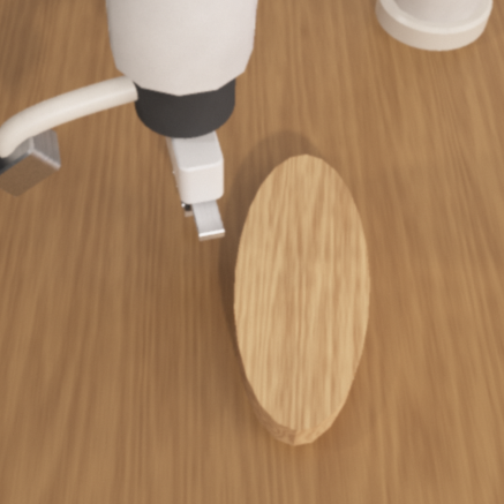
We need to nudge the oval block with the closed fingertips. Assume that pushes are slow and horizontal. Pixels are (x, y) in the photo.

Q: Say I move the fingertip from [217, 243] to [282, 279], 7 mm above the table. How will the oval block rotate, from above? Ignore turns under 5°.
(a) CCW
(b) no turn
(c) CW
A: b
